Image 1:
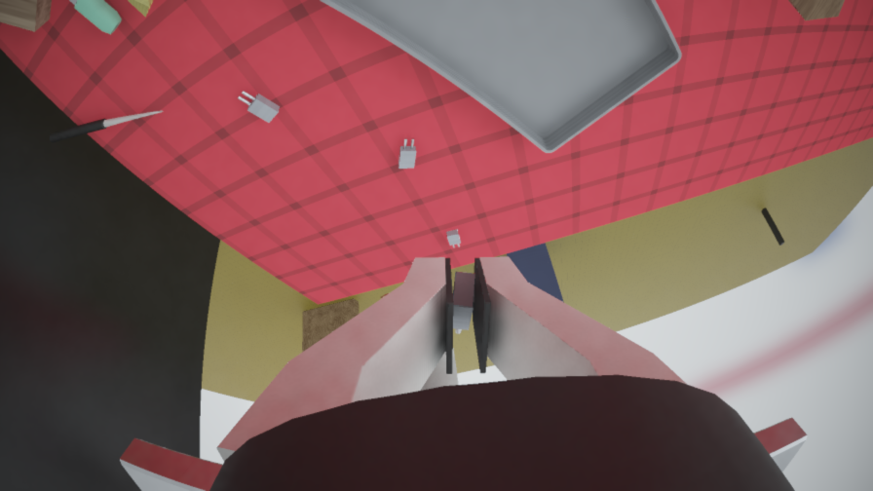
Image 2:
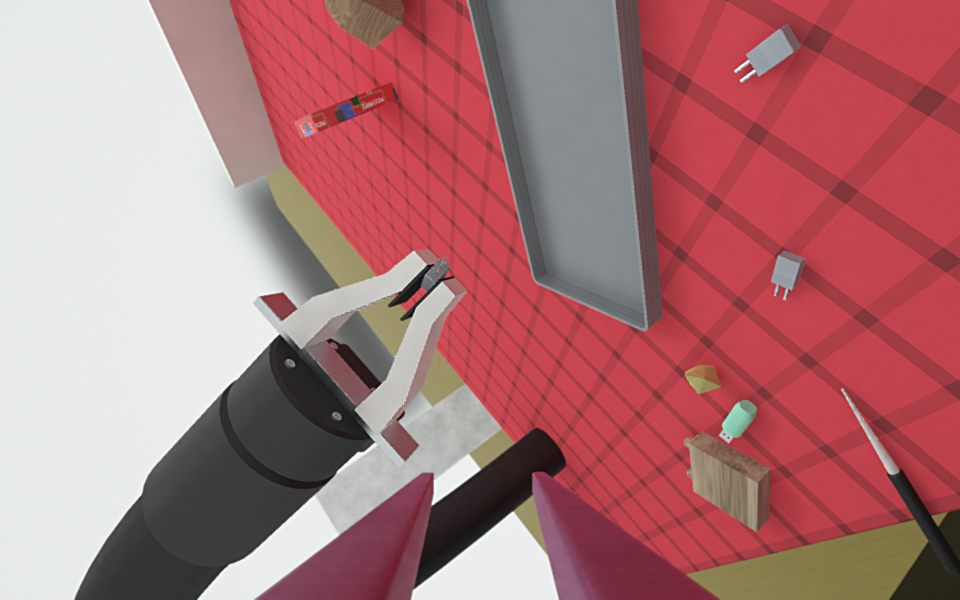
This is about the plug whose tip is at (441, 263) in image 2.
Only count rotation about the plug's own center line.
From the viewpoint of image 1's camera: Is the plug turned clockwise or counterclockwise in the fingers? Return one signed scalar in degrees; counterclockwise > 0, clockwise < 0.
-7
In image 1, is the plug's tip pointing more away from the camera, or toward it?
Away
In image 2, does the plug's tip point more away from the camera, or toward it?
Toward
